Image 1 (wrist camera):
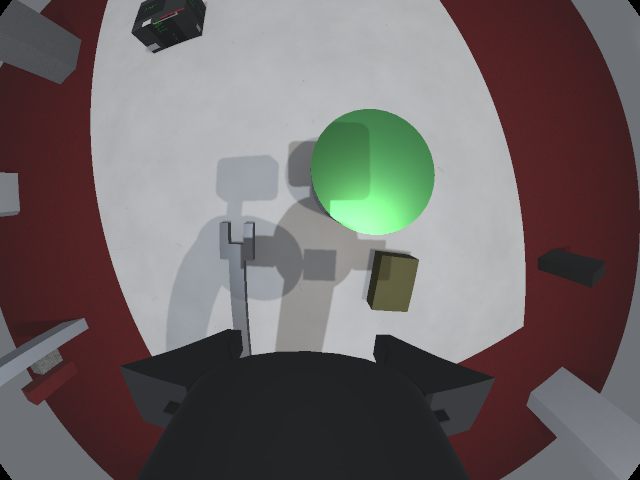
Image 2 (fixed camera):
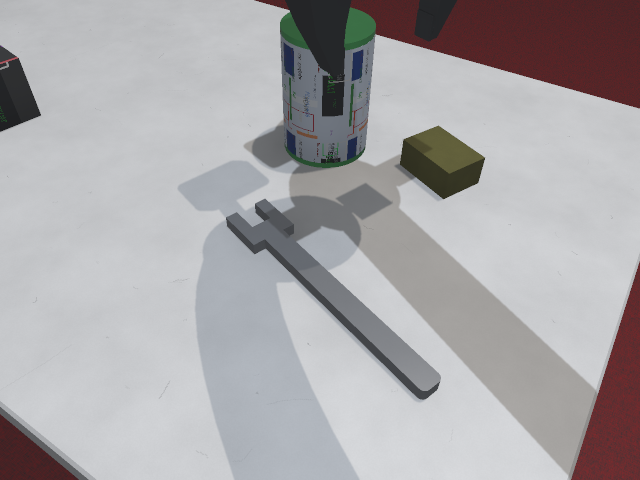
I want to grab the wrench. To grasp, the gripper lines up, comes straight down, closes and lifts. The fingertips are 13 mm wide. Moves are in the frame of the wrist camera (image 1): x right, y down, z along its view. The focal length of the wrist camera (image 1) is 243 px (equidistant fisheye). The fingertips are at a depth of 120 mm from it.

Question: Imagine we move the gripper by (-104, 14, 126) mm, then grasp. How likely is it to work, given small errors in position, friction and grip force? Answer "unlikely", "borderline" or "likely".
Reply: likely
